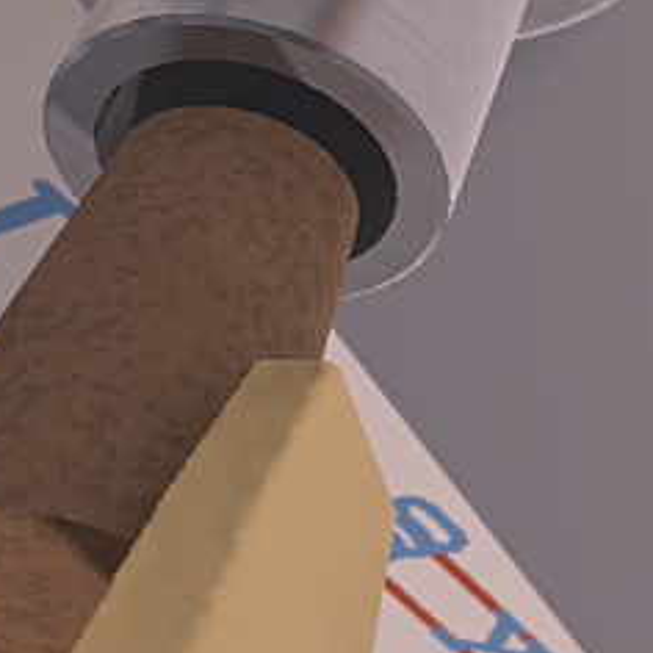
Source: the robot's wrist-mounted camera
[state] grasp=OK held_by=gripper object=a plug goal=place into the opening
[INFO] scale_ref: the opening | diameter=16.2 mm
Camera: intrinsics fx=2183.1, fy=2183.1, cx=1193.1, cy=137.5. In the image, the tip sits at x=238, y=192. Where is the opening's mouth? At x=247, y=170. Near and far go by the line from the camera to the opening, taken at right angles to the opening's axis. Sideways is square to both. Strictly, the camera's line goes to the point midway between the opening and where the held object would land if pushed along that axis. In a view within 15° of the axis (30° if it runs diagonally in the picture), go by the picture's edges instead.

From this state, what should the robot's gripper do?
It's lined up and straight, so slide it straight in.
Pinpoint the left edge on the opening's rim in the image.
x=98, y=111
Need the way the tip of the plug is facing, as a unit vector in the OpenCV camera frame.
[-0.01, -0.67, 0.74]
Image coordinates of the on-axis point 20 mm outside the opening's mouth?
x=115, y=450
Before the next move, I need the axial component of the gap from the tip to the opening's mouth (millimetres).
1.6 mm
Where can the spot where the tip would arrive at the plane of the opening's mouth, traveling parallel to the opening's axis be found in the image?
x=248, y=172
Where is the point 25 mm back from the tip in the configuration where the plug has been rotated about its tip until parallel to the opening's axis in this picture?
x=64, y=562
